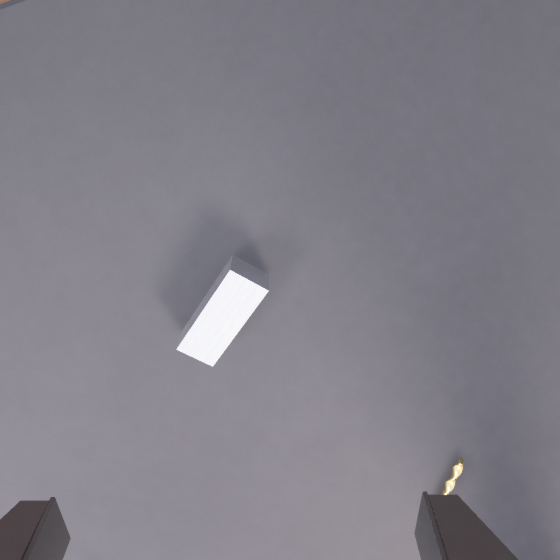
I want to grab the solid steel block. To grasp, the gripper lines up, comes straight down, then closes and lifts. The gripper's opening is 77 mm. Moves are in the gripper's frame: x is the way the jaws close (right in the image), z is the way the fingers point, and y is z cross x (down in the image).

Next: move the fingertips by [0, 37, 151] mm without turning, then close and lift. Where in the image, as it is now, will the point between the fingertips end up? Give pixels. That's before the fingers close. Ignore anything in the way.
[263, 292]

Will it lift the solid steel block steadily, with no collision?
Yes.

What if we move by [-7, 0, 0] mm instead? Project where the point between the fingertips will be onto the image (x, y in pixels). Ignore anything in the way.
[210, 515]
